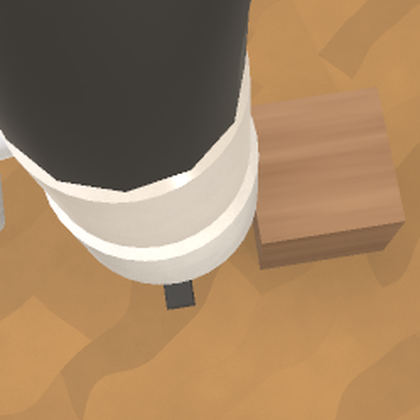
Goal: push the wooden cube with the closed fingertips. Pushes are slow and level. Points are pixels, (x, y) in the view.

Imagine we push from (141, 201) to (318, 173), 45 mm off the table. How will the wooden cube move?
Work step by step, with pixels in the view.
In the view, it goes mostly right.
The center of mass is at (315, 183). Projected to the push's height, it's at (317, 174).
The push's line passes through the center of mass.
Pushing right, through the center of mass, slides it with almost no turn.
Answer: It slides along with almost no turn.
